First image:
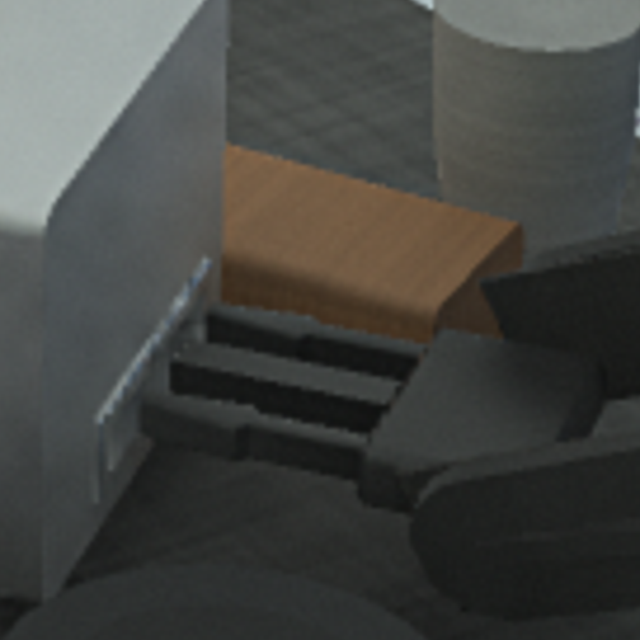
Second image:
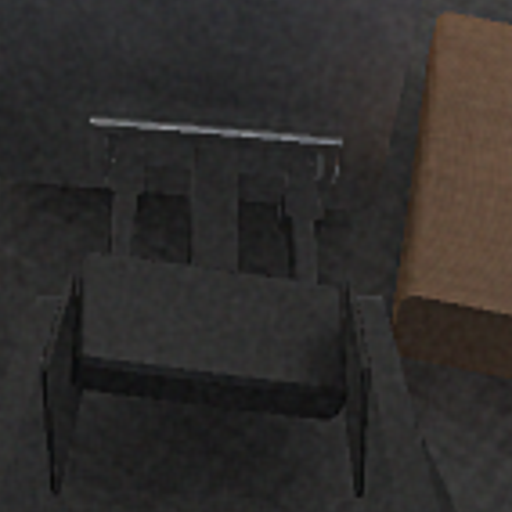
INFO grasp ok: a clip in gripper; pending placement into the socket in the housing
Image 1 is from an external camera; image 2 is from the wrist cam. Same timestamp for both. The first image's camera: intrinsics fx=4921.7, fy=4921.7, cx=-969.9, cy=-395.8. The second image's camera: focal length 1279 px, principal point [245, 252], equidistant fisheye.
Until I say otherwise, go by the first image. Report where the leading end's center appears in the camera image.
[176, 367]
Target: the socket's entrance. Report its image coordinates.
[158, 378]
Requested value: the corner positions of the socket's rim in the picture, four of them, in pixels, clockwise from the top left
[205, 285], [204, 329], [108, 476], [108, 430]
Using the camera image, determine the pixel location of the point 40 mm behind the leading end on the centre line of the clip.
[496, 433]
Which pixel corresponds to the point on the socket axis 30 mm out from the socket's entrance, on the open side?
[392, 429]
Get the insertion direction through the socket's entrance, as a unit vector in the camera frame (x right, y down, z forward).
[-0.86, -0.13, 0.49]
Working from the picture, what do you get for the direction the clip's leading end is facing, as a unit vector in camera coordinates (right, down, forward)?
[-0.88, -0.13, 0.46]
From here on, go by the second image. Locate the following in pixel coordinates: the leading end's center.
[214, 157]
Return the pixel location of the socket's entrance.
[214, 156]
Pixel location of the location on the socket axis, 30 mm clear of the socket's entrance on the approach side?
[204, 288]
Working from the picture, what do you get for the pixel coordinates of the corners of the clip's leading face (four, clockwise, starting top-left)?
[121, 131], [312, 161], [304, 181], [116, 153]
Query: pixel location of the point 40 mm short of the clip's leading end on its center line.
[210, 343]
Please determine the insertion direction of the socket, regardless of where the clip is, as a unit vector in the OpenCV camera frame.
[0.03, -0.74, 0.67]
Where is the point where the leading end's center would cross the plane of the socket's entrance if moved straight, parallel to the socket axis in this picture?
[215, 147]
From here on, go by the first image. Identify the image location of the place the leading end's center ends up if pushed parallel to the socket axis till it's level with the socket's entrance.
[158, 363]
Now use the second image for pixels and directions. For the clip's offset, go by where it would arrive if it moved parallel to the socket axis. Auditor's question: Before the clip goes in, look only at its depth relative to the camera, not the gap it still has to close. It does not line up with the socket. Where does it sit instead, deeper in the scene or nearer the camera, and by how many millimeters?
Nearer the camera, 2.2 mm
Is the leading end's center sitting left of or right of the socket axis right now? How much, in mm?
Right, 0.1 mm
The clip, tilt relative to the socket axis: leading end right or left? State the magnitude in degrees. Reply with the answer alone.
Left, 2°
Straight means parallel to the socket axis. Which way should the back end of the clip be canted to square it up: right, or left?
It should be canted left.
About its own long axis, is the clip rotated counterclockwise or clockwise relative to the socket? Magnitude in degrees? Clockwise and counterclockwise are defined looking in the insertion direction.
Clockwise, 7°
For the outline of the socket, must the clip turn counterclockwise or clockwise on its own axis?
Counterclockwise
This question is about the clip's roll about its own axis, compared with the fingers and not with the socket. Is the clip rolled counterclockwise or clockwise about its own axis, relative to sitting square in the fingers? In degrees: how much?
Clockwise, 12°
